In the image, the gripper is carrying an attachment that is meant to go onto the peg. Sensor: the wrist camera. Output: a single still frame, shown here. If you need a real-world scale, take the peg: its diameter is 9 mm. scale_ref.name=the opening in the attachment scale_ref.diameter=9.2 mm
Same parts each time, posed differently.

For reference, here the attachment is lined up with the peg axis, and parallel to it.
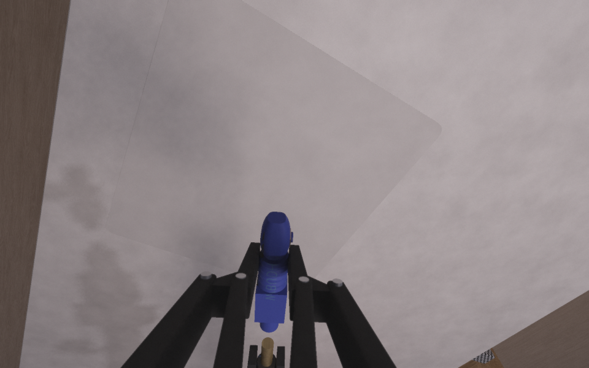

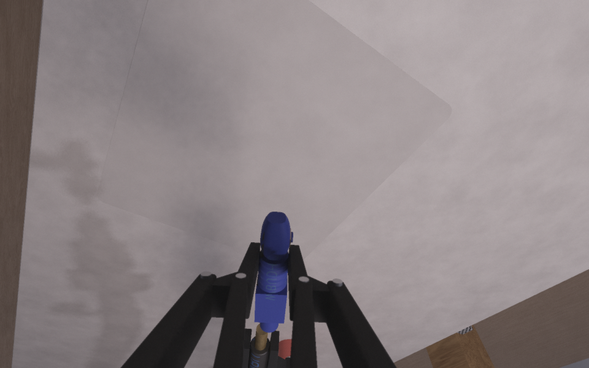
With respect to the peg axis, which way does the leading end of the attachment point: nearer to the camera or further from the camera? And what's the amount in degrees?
Nearer, 6°
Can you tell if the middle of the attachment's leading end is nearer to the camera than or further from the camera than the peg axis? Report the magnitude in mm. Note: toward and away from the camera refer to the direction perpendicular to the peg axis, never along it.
Nearer, 1.8 mm
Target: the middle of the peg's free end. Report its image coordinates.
(262, 328)
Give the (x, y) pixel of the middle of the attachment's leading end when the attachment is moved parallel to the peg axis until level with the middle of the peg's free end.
(267, 332)
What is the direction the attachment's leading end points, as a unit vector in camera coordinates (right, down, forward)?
[-0.09, 0.87, 0.49]

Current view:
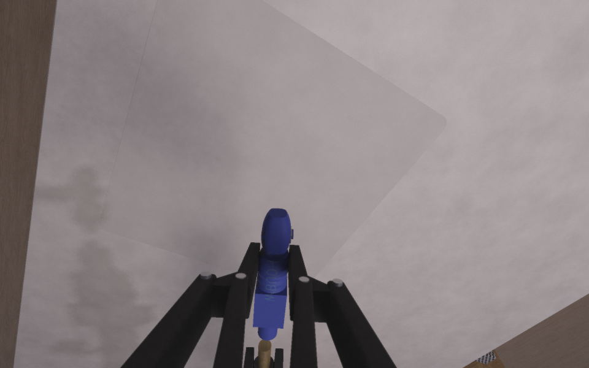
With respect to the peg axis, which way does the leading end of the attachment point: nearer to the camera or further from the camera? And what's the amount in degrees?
Nearer, 7°
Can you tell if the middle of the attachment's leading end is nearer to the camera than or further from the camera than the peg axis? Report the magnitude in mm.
Further, 2.4 mm
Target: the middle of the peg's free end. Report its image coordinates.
(264, 345)
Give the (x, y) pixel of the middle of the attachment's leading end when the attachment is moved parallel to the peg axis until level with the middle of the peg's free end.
(266, 341)
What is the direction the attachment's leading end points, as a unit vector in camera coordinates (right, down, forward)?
[-0.10, 0.92, 0.38]
